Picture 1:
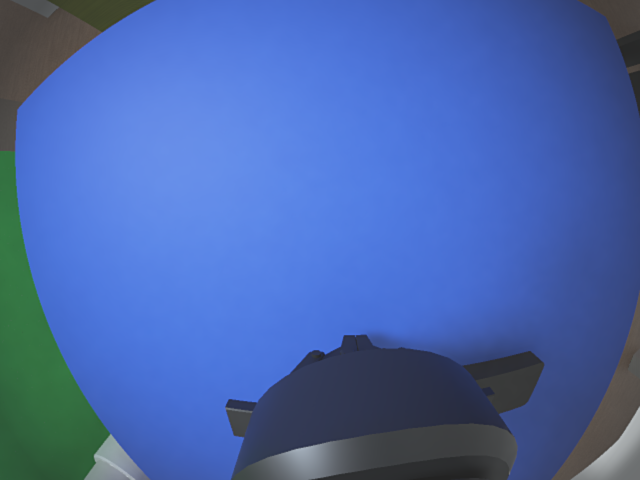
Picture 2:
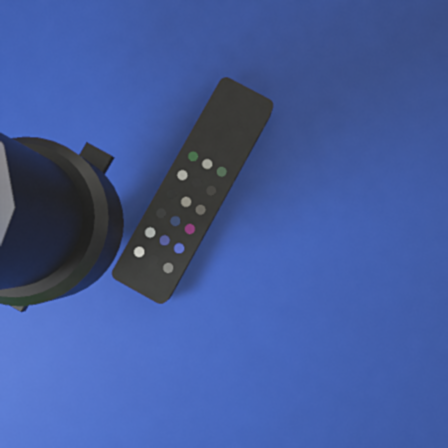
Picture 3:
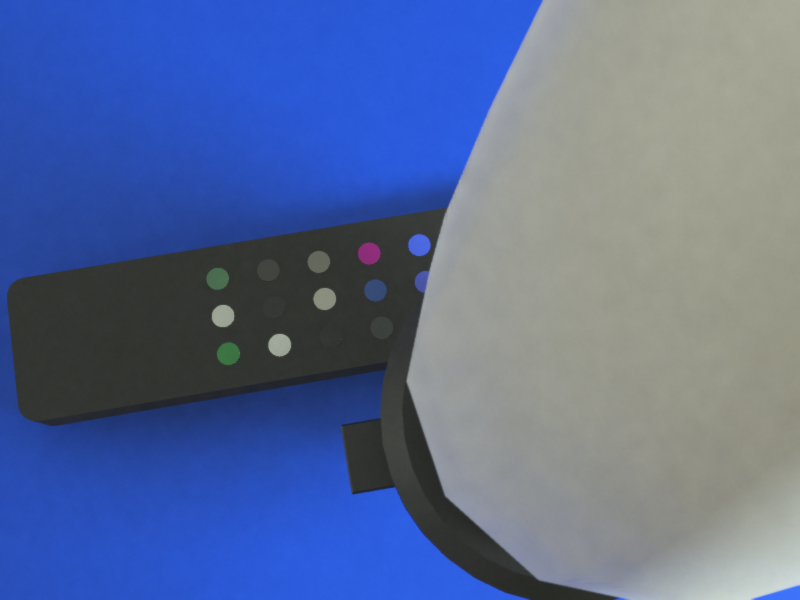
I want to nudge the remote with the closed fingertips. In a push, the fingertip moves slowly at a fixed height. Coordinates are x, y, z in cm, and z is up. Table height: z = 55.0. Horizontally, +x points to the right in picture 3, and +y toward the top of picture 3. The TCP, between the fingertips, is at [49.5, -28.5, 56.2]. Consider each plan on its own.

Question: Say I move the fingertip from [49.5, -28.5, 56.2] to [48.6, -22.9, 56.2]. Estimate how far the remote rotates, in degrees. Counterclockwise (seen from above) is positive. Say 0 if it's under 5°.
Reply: 19

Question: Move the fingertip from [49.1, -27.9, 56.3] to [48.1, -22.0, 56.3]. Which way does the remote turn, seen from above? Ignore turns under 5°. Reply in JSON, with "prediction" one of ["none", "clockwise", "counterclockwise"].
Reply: {"prediction": "counterclockwise"}

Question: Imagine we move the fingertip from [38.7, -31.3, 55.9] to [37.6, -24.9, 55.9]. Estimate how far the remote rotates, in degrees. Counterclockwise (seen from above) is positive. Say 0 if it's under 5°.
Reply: -21

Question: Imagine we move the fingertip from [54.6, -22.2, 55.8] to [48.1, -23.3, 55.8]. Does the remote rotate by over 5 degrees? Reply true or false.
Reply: false

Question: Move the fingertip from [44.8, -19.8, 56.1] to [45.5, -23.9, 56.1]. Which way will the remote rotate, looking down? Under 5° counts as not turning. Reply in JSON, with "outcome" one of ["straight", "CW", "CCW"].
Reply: {"outcome": "CW"}
